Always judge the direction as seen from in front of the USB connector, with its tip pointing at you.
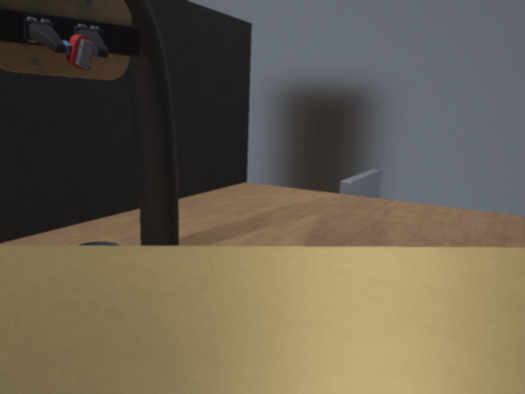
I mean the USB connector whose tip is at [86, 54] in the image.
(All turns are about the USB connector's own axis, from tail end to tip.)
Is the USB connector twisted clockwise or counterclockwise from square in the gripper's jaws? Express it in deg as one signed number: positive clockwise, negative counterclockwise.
11.6
